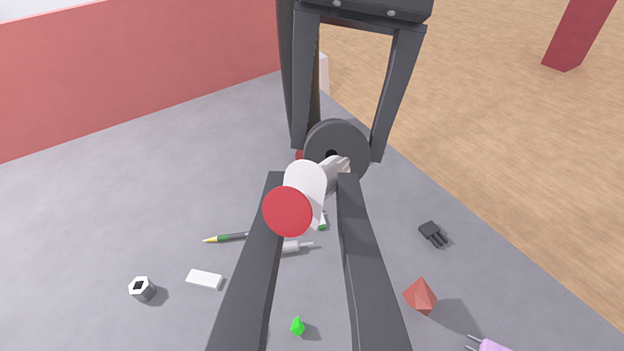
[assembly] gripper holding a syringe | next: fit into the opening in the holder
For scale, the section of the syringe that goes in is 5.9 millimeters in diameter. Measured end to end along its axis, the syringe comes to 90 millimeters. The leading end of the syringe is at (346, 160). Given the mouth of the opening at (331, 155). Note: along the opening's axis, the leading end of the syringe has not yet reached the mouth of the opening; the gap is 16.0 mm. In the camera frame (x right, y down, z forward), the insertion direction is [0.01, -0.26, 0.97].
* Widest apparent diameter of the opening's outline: 13 px
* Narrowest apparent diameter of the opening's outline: 13 px
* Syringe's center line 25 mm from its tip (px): (335, 170)
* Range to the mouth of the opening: 20.7 cm
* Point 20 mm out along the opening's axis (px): (333, 162)
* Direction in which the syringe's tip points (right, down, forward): [0.34, -0.25, 0.91]
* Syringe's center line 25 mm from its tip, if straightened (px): (350, 170)
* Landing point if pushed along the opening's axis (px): (343, 155)
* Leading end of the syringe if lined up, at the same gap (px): (332, 160)

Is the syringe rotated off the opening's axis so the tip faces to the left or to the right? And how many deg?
Right, 19 deg

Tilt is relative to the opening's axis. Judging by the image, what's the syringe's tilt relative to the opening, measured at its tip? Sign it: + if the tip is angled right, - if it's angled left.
19°
